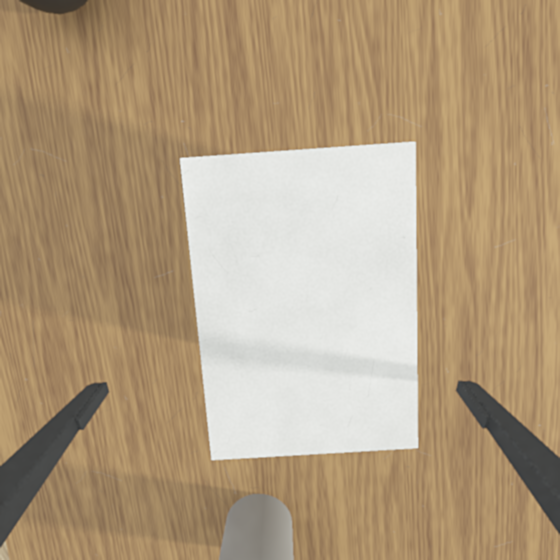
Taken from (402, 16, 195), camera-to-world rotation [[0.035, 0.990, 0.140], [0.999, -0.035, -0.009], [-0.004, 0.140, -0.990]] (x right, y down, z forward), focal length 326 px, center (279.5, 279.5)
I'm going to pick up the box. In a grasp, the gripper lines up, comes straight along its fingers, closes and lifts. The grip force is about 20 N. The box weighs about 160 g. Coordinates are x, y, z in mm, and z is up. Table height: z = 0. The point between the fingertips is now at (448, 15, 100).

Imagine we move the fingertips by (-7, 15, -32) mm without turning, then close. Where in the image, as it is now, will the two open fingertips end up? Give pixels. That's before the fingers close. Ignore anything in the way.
(184, 332) and (451, 331)

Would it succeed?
Yes.

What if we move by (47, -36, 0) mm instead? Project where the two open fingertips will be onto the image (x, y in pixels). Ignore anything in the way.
(17, 524) and (342, 523)

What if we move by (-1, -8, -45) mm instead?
(143, 337) and (385, 336)

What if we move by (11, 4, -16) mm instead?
(146, 394) and (441, 393)
